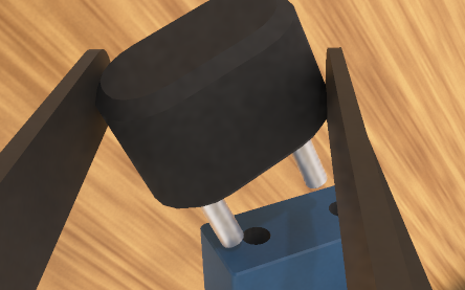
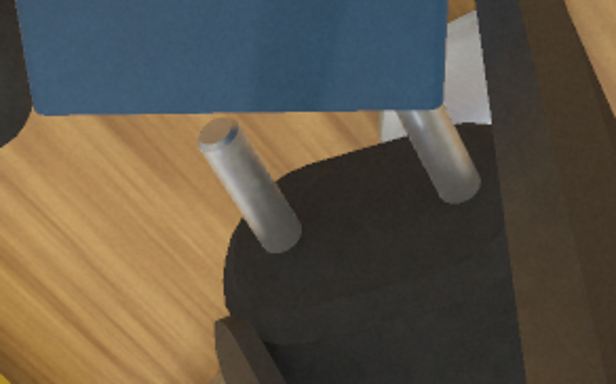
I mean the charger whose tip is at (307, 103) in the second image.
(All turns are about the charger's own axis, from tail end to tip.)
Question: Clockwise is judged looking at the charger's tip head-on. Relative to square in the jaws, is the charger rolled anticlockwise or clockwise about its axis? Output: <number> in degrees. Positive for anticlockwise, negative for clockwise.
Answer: -29

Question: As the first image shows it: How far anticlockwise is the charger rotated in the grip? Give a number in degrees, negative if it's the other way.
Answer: +29

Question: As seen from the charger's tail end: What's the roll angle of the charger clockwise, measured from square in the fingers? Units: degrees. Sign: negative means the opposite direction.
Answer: -29

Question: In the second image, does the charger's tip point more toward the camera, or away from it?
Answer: Toward

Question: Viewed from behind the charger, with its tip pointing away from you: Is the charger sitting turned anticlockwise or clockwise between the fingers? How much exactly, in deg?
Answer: Anticlockwise, 29°
